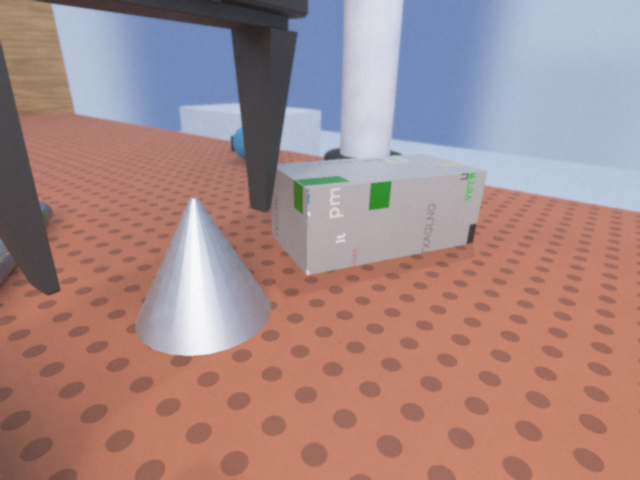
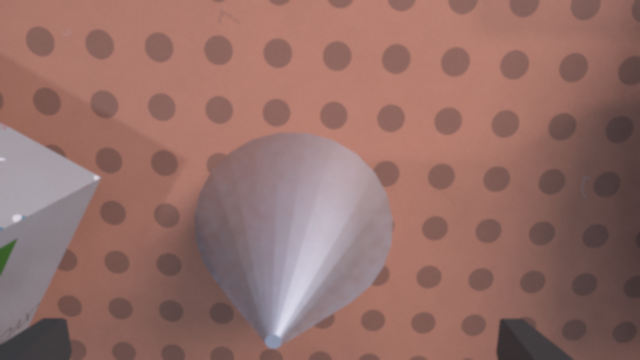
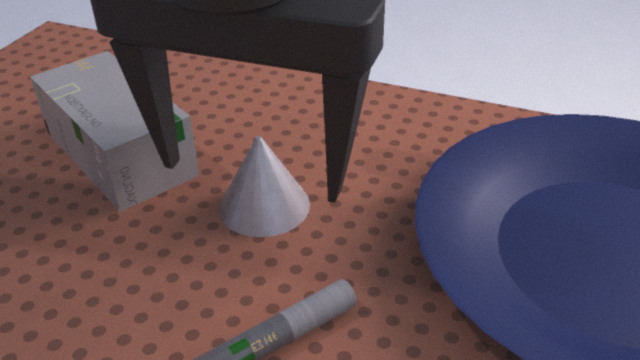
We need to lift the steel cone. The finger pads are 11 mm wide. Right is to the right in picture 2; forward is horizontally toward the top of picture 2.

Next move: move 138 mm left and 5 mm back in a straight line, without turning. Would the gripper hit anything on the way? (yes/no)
yes
